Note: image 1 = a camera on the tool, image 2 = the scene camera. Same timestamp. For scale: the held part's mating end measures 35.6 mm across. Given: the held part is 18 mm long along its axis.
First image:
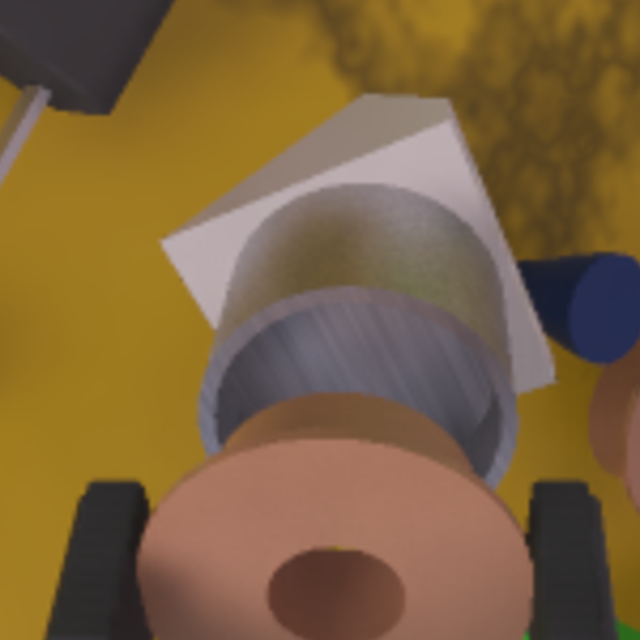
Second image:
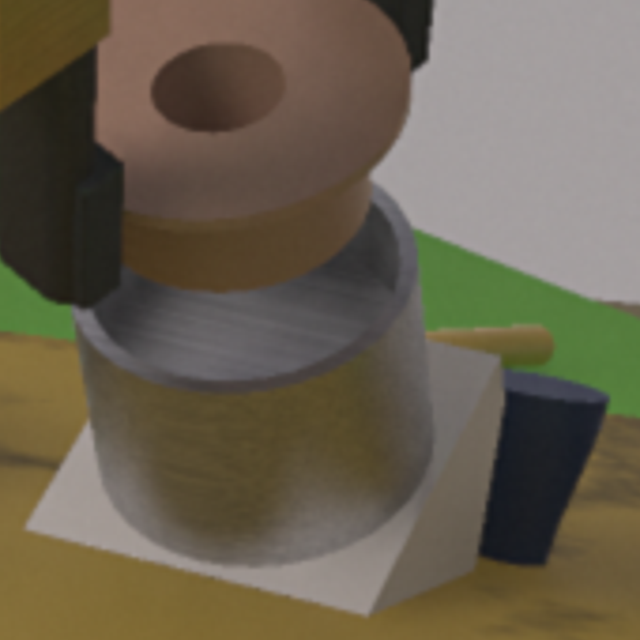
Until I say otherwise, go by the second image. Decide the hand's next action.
Move the held part 2 mm farther from the camera. Then push it straight in.
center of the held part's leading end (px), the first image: (344, 502)
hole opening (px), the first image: (358, 429)
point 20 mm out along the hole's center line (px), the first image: (351, 520)
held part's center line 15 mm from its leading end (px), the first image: (338, 580)
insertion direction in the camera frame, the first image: [0.00, -0.65, 0.76]
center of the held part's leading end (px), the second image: (232, 194)
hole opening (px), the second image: (242, 267)
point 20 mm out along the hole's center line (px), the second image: (227, 153)
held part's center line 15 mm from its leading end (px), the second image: (220, 106)
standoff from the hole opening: 15 mm
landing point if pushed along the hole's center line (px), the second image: (243, 278)
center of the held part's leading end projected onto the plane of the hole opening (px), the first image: (350, 437)
